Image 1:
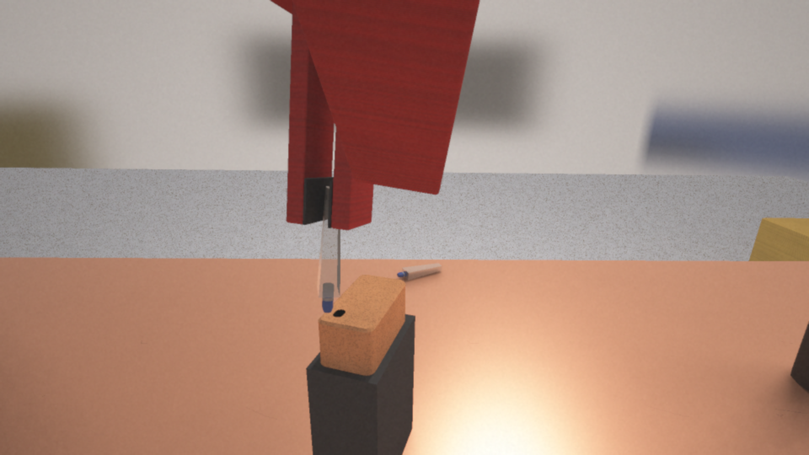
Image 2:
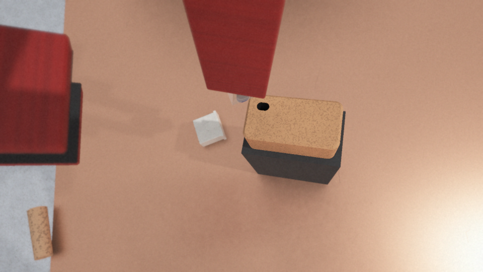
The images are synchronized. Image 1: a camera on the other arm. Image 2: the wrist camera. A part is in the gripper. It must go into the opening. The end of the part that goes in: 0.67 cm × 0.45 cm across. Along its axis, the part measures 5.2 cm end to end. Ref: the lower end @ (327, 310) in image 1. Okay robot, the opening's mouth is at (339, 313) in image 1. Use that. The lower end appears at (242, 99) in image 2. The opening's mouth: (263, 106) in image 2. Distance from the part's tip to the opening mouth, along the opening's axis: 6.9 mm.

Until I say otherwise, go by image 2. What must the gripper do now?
Swing the part's back end 9° left and 5° to the far side, pivoting on its lower end. Twist it 31° clockwise, as seen from its back end. Move the part 0.88 cm right and 0.52 cm to the near side. Then slide it straight in.
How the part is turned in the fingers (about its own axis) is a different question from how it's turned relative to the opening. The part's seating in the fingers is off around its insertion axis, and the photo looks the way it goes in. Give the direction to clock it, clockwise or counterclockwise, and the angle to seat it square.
clockwise, 31°
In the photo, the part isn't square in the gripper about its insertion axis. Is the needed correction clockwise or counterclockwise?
Clockwise
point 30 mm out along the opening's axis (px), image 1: (336, 251)
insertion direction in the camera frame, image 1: [-0.02, 0.94, 0.33]
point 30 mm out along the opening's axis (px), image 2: (255, 81)
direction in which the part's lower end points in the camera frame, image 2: [0.00, 0.25, 0.97]
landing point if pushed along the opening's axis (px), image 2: (245, 104)
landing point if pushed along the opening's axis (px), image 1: (328, 325)
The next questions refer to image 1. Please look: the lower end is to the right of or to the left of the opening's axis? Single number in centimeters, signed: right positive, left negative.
-0.50
